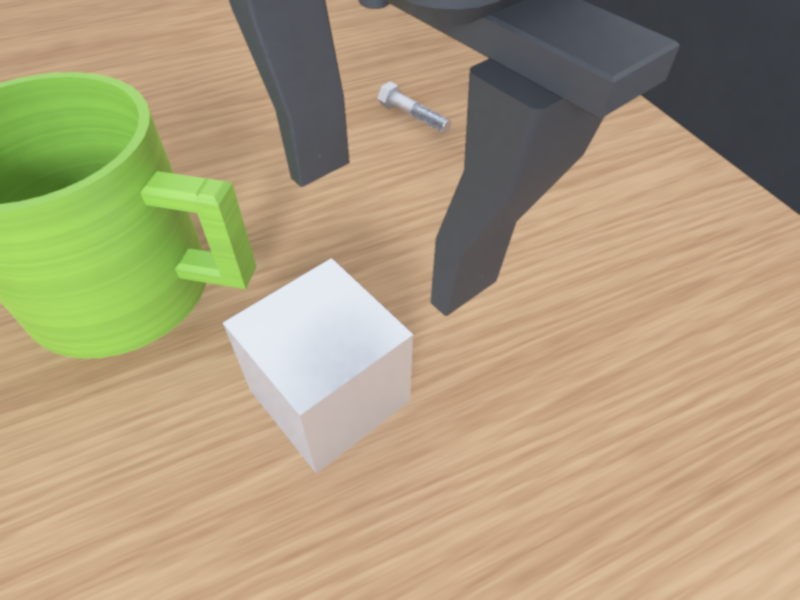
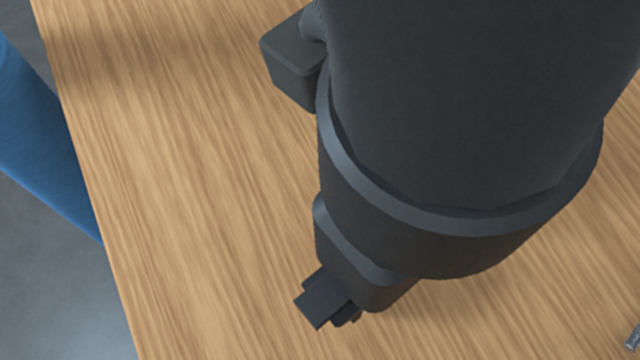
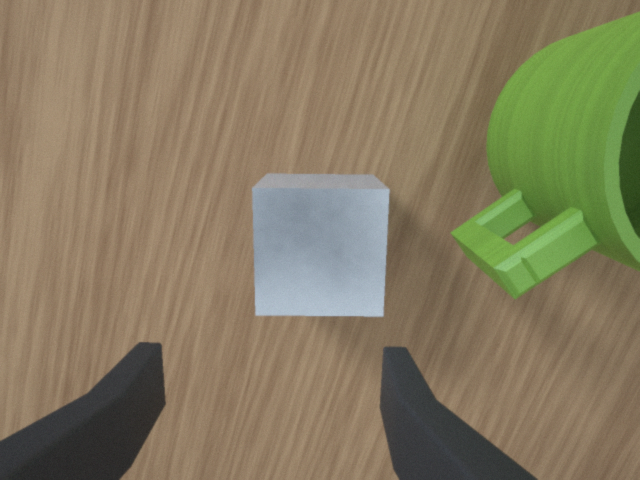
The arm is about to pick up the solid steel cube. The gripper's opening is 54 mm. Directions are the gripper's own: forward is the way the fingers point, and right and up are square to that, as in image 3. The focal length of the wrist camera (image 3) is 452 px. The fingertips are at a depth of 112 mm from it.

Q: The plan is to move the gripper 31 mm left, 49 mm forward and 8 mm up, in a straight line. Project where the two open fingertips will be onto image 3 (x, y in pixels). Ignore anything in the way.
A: (120, 276) and (275, 279)

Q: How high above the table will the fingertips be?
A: 37 mm

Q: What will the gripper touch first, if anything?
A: The solid steel cube
